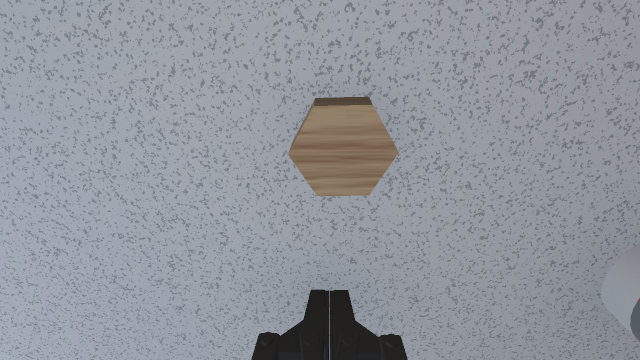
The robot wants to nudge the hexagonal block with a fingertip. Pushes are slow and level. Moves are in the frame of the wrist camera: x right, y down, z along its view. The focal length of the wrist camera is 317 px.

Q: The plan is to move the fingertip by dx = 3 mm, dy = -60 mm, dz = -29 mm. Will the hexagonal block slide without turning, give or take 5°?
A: Yes
